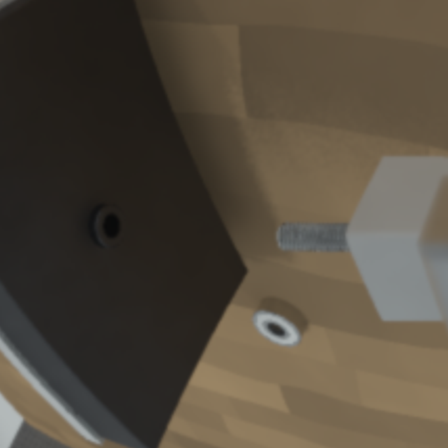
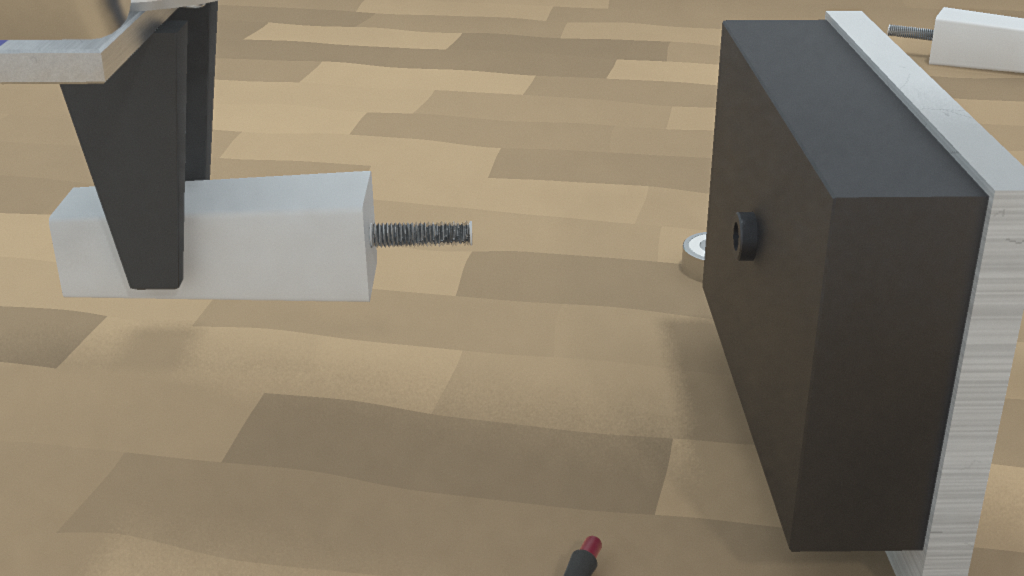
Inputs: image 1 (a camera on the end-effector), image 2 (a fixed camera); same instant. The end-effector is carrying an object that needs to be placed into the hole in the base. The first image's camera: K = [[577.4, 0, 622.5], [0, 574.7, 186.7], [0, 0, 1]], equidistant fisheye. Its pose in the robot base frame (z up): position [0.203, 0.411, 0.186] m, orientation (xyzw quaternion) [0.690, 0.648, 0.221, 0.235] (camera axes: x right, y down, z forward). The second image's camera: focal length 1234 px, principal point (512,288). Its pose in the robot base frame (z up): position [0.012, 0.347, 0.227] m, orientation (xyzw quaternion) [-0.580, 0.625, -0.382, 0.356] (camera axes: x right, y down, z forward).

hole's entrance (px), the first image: (111,226)
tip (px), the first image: (284,236)
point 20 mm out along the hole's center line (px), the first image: (159,228)
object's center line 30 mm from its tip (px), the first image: (414,238)
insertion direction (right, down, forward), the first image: [-1.00, 0.00, 0.00]
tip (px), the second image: (472,233)
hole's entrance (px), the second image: (735,236)
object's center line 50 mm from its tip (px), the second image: (254,237)
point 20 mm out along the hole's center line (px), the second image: (649,237)
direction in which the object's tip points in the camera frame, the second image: [1.00, -0.02, 0.01]
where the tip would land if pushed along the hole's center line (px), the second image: (737,231)
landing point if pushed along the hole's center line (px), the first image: (105,227)
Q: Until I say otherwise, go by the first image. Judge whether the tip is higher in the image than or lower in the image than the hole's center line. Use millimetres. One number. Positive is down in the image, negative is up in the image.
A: 0.4
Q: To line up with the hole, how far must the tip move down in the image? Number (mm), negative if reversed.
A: -0.4
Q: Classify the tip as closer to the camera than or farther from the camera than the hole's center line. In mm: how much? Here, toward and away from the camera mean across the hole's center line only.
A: closer, 2.2 mm
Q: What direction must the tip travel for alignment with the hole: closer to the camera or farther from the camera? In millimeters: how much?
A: farther, 2.2 mm
